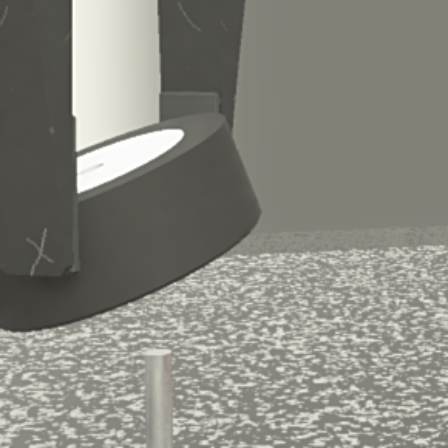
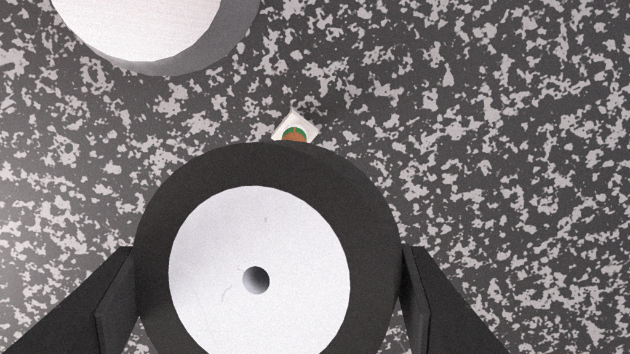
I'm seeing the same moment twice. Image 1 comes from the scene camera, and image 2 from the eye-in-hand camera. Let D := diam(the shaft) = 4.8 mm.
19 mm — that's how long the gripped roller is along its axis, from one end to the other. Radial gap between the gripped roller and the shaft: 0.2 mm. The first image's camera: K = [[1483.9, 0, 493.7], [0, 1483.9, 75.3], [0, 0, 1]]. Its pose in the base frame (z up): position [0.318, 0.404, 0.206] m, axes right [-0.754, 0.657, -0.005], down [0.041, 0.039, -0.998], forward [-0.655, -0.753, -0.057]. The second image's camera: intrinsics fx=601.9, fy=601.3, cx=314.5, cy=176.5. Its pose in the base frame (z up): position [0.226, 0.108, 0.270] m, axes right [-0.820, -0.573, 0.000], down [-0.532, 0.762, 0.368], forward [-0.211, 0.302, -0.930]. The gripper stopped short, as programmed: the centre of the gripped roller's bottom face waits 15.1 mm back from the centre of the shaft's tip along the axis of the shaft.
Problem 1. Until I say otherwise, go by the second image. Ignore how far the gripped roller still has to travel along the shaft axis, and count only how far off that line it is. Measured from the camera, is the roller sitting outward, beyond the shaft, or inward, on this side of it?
Inward
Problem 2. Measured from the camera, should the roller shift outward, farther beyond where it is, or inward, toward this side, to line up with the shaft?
Outward
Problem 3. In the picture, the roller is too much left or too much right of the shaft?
Too much right
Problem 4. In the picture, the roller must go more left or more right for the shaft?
More left
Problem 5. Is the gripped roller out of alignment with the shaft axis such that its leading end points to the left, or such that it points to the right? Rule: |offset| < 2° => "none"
Right
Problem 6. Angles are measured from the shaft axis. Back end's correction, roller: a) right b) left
a
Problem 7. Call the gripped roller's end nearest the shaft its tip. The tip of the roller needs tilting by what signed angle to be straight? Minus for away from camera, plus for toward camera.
+15°
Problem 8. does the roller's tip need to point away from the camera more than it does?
no
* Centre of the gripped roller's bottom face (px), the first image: (130,265)
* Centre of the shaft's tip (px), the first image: (157,352)
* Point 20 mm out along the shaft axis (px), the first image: (155,240)
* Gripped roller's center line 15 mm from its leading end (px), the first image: (98,189)
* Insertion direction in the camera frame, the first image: [0.01, 1.00, 0.06]
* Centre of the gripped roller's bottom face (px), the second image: (284,257)
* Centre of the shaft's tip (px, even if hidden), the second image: (282,247)
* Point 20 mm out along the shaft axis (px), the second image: (278,293)
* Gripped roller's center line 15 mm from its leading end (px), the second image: (262,275)
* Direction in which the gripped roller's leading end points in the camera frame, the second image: [0.23, -0.09, 0.97]
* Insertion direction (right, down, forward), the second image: [0.00, -0.37, 0.93]
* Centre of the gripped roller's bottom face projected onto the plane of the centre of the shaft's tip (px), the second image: (287,226)
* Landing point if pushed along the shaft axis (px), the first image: (132,348)
